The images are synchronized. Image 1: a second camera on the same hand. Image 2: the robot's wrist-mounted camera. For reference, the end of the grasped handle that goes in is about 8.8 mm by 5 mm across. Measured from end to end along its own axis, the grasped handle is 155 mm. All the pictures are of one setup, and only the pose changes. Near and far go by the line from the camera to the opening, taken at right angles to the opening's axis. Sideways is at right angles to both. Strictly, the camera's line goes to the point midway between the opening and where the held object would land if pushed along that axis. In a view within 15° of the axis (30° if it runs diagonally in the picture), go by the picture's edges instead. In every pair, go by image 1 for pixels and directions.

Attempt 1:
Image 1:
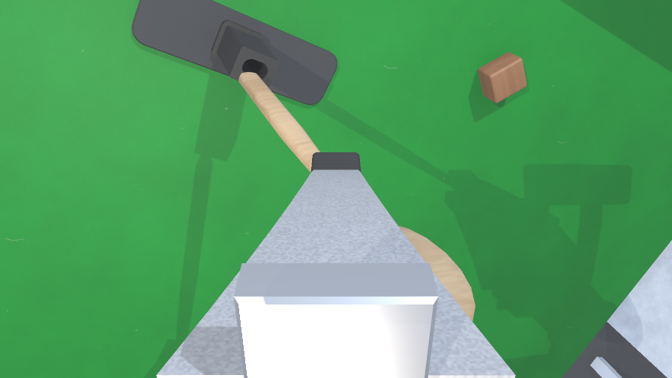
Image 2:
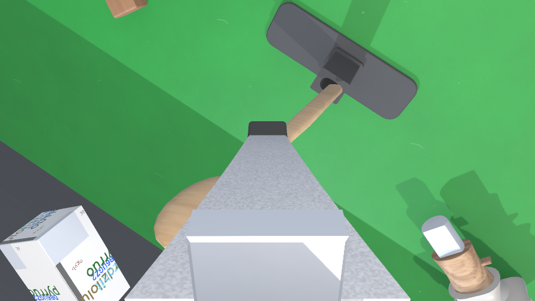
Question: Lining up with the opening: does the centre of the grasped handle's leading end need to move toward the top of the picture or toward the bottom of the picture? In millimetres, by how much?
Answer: 1 mm up
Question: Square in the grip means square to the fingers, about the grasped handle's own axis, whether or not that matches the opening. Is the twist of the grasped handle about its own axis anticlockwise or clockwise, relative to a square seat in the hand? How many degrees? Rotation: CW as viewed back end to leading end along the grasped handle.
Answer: 0°

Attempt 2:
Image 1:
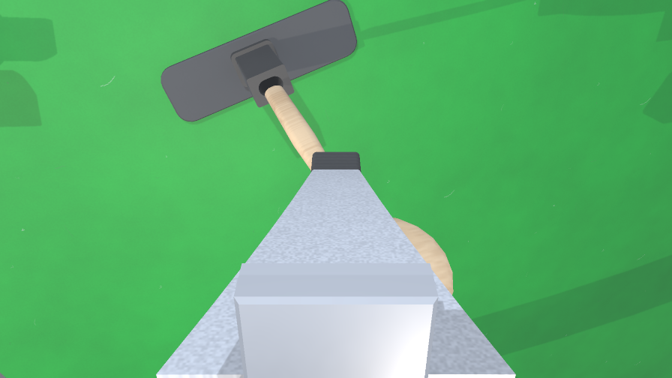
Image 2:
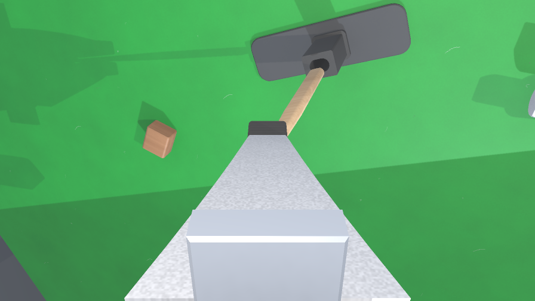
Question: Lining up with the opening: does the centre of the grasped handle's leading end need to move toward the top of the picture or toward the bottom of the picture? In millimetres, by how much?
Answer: 1 mm down
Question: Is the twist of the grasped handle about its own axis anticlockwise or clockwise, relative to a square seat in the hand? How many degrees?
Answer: 18° anticlockwise

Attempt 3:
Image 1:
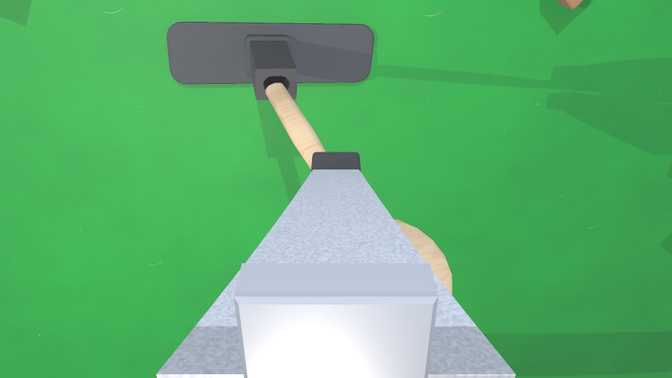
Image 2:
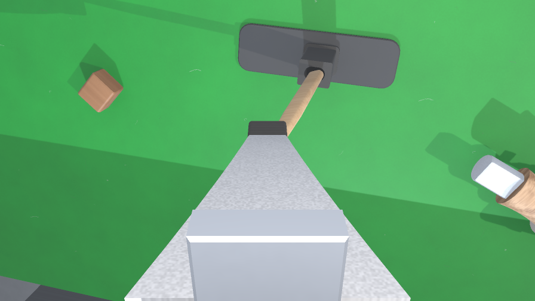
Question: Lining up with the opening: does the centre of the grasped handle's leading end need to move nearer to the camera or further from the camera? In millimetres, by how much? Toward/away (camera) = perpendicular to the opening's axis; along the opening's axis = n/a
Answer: 1 mm nearer
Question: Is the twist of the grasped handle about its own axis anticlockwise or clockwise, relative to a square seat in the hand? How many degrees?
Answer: 17° anticlockwise

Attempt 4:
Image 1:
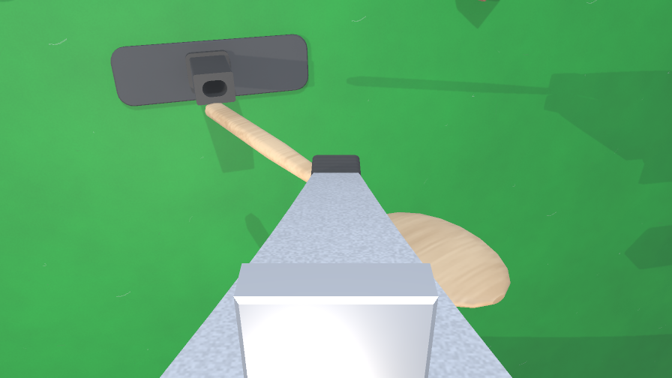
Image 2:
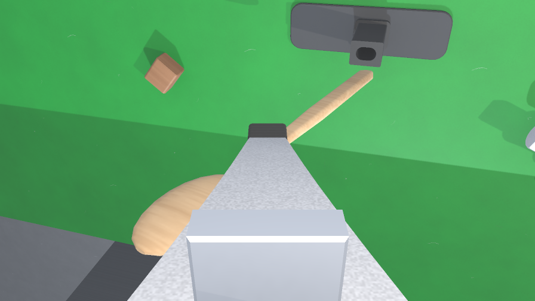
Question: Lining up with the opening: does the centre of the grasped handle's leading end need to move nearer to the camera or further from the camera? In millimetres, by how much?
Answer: 1 mm further
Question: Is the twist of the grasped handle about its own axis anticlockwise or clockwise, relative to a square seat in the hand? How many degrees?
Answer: 3° anticlockwise

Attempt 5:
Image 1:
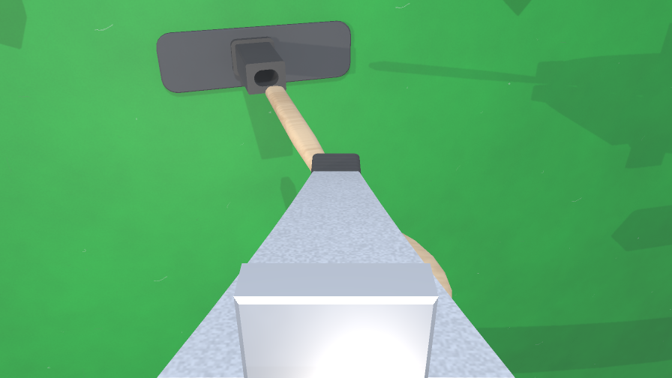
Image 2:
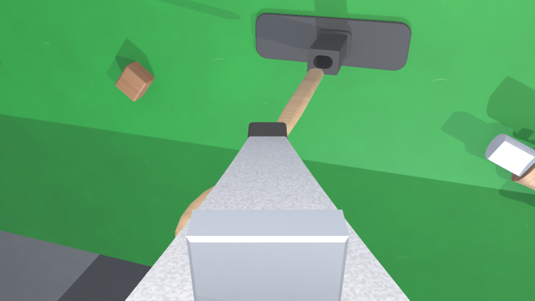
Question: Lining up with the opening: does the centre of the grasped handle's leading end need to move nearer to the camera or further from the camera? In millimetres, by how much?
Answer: 0 mm
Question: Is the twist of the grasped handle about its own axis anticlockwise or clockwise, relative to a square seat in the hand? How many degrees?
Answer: 0°
